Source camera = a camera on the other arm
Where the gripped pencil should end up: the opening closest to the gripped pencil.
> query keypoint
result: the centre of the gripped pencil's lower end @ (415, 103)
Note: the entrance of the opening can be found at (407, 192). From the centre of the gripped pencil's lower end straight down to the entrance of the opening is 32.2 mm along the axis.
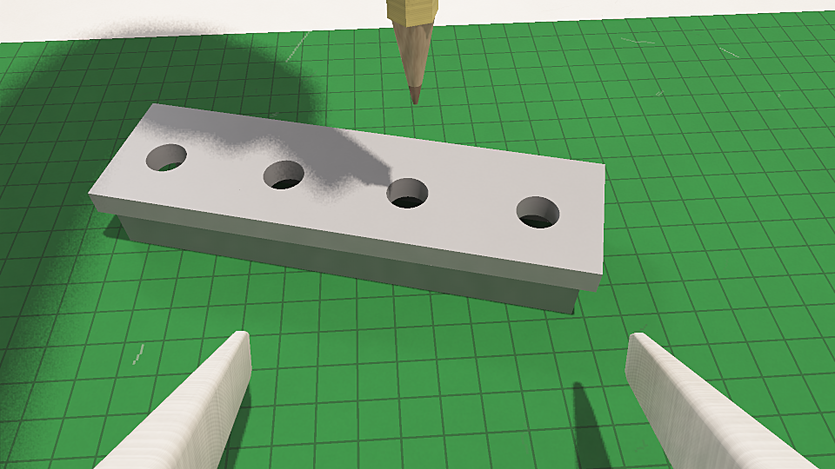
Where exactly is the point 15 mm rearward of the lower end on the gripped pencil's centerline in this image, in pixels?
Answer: (413, 42)

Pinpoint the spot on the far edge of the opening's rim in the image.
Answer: (407, 177)

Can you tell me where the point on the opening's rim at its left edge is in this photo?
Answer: (386, 192)

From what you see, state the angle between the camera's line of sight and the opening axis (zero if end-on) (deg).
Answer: 43.6°

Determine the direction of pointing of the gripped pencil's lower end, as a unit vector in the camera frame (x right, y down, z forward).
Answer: [0.03, 0.69, 0.73]

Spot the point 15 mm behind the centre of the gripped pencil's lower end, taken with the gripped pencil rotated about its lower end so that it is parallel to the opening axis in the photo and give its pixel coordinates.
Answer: (415, 44)

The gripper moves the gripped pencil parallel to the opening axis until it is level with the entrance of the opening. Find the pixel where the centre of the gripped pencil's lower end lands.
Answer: (415, 202)

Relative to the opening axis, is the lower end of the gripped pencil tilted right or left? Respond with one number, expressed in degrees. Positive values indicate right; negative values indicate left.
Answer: +1.4

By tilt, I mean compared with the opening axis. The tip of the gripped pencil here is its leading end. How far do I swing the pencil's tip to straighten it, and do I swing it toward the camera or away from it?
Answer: 3.4°, away from the camera

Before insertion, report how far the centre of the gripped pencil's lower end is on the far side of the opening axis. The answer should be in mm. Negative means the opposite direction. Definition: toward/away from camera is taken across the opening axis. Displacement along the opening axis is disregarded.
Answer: -3

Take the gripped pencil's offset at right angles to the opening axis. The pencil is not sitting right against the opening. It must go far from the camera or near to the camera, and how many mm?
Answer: Far from the camera, by 3 mm.
